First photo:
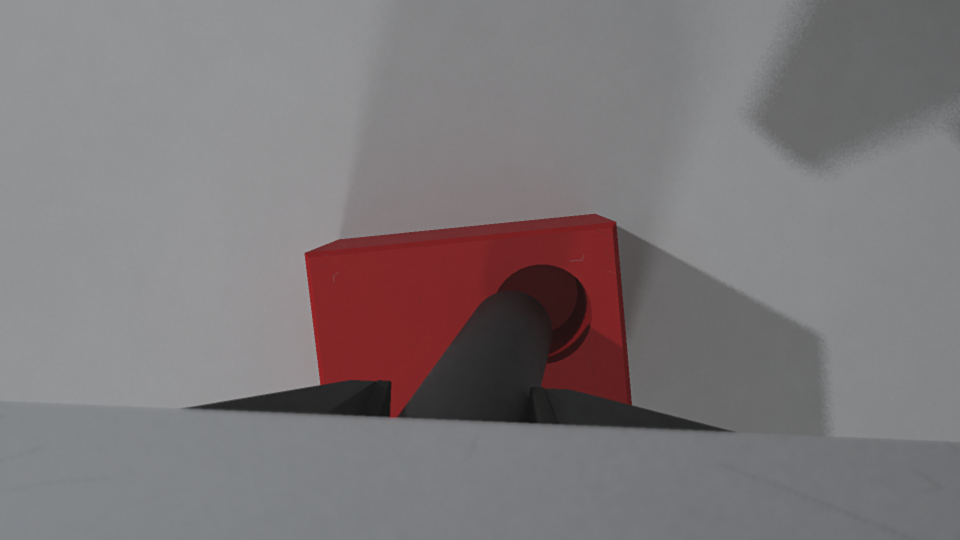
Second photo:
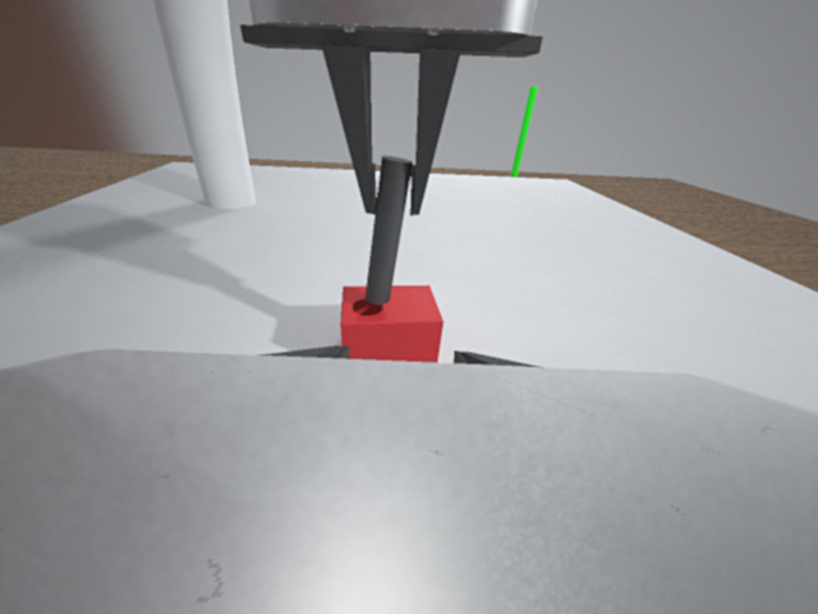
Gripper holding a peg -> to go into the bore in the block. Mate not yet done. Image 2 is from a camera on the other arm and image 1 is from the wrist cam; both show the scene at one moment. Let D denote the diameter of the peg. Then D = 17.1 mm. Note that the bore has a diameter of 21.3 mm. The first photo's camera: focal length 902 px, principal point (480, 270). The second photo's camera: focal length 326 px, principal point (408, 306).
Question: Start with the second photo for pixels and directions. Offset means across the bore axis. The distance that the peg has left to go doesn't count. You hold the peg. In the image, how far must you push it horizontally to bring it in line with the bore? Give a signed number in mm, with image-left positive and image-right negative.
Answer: +6.7 mm
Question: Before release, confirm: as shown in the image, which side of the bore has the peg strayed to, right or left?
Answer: Right
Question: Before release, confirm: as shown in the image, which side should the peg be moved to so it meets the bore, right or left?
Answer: Left
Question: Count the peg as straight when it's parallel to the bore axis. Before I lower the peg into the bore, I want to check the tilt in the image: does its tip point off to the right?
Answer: No
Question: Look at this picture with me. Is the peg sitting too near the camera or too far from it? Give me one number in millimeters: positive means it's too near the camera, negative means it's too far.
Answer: -2.3 mm
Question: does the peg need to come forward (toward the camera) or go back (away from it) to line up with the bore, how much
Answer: forward, 2.3 mm
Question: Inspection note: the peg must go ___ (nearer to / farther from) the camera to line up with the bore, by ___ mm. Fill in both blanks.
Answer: Nearer to, 2.3 mm
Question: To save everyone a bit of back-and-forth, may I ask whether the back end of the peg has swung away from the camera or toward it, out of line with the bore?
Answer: Away
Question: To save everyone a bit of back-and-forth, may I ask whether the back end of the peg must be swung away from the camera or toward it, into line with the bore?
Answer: Toward
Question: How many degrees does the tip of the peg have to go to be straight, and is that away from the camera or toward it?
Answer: 2.0°, away from the camera
